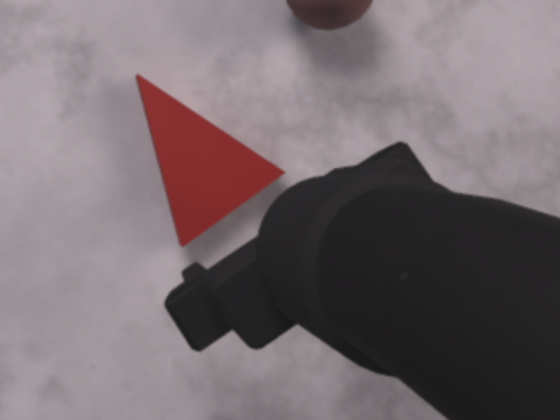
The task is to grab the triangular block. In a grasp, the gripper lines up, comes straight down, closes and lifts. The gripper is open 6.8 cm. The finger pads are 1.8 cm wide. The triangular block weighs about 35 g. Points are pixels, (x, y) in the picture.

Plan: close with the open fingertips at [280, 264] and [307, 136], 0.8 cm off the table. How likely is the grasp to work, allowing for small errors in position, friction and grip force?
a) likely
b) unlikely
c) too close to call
b
